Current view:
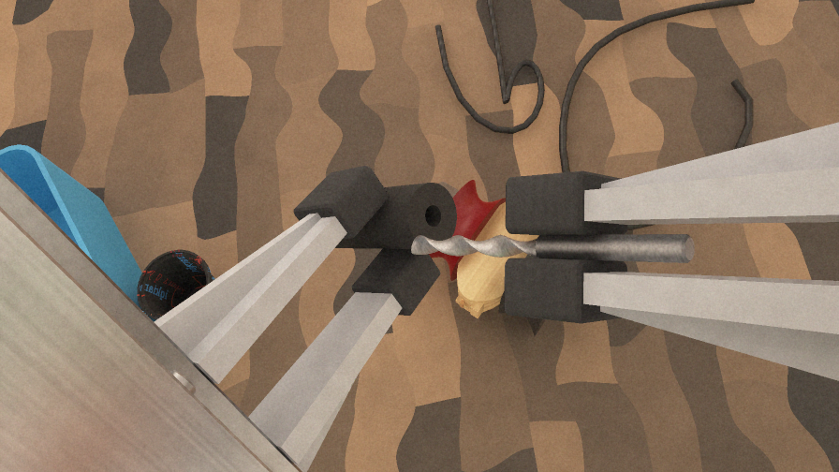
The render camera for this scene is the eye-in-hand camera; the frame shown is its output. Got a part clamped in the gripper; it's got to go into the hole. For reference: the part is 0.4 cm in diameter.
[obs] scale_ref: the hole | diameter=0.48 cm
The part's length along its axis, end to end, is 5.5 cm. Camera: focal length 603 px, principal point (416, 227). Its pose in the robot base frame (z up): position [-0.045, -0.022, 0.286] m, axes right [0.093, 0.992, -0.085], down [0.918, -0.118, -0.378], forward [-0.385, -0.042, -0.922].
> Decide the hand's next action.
Swing the part's back end 3° toward the viewer, pivoting on its leading end. Move the part 6.0 mm toward the top of the picture and 9.6 mm away from the viewer. Then push it straight in.

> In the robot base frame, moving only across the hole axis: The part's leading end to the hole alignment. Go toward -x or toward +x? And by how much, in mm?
-x, 7.4 mm

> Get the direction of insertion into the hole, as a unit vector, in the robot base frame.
[-0.33, -0.69, -0.64]

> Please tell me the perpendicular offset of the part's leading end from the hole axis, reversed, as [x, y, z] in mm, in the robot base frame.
[-7.4, 7.4, -4.2]

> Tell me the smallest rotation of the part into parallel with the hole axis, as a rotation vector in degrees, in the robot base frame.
[3, -1, -1]

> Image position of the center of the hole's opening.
(433, 216)

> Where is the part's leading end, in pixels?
(415, 244)

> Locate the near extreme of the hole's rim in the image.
(425, 216)

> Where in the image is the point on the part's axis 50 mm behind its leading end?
(657, 248)

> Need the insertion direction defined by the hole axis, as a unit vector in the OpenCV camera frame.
[-0.66, 0.02, 0.75]

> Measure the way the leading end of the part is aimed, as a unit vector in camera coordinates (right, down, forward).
[-0.70, 0.01, 0.72]

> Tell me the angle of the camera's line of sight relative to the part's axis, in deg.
44°

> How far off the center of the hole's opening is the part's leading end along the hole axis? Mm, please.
4.8 mm

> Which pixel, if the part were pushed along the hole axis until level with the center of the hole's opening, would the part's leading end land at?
(400, 244)

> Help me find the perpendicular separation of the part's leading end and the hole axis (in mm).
11.3 mm
